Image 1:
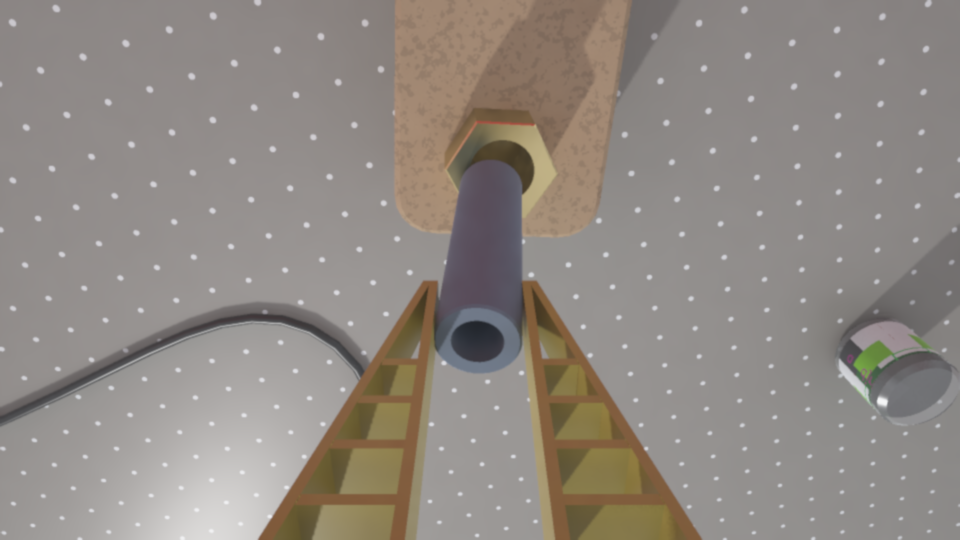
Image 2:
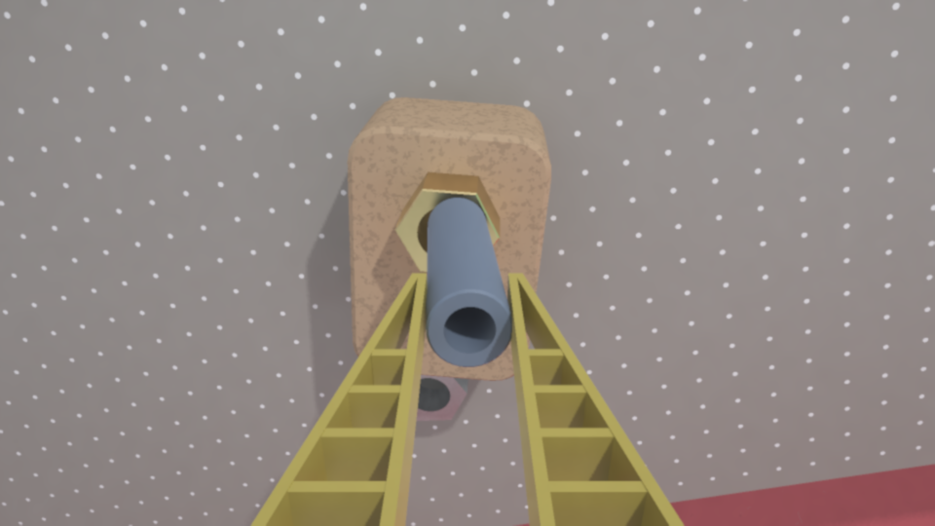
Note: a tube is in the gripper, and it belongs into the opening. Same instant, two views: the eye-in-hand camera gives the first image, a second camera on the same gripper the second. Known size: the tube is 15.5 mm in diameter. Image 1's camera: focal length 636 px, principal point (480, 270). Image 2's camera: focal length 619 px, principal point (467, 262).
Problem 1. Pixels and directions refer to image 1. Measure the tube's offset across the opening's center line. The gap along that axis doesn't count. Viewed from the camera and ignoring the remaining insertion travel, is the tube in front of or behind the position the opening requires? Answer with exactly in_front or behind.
behind

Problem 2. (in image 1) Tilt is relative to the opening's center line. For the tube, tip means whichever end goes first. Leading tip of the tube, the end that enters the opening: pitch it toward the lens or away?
Away

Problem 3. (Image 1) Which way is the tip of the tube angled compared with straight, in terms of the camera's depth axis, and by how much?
Toward the camera, 4.5°

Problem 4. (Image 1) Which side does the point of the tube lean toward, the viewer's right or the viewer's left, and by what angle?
The viewer's right, 7.2°

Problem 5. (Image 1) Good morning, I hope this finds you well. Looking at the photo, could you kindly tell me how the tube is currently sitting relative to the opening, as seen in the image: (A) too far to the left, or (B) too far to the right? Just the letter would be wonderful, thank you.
A

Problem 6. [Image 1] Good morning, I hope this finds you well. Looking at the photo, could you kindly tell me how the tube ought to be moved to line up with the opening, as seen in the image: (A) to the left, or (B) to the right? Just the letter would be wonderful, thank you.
B

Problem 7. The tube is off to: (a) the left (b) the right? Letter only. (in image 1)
a
